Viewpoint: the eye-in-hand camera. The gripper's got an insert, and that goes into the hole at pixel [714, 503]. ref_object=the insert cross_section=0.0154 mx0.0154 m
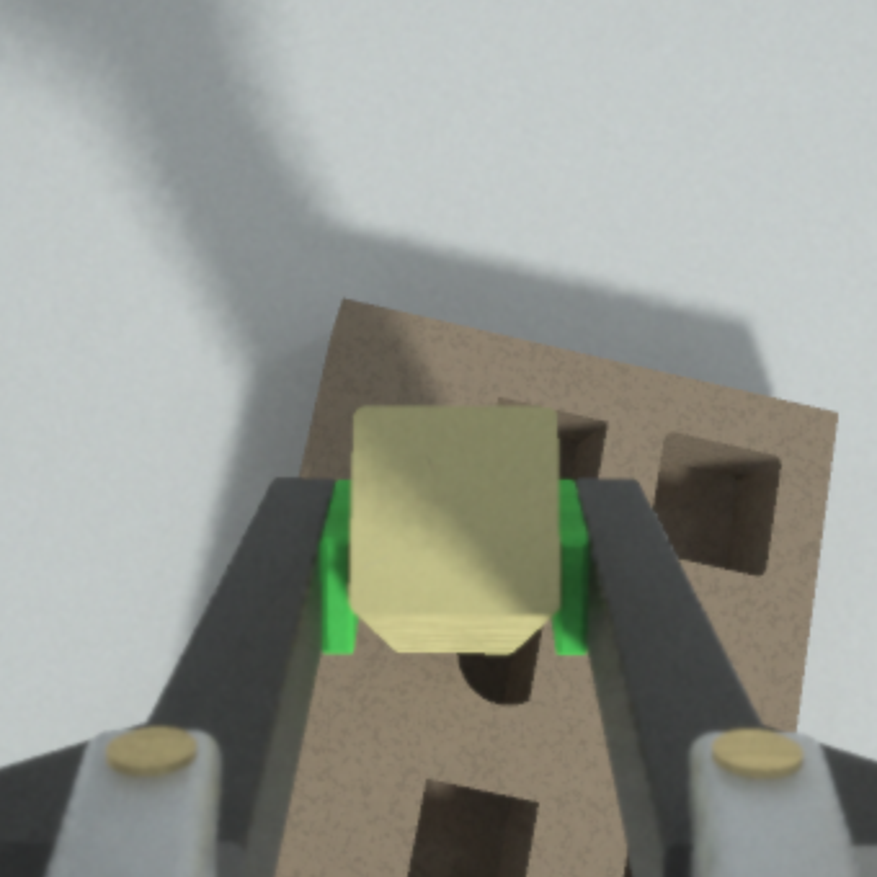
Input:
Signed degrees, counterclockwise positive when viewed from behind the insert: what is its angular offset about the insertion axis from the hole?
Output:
+11

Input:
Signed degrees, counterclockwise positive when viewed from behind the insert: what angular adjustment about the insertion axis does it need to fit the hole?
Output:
-11

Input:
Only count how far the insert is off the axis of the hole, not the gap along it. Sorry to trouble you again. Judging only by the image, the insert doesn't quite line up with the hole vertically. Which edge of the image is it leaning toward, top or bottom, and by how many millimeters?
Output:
Bottom, 11.7 mm

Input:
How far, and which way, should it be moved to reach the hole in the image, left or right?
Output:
35.1 mm right

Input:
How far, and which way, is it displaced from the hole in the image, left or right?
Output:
35.1 mm left

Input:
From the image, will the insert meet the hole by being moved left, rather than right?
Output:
No

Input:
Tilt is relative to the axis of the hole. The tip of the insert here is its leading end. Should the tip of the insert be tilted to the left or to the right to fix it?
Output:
The tip should be tilted to the left.

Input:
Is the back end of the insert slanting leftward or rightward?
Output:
It slants leftward.

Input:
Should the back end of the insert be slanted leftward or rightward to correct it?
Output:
It should be slanted rightward.
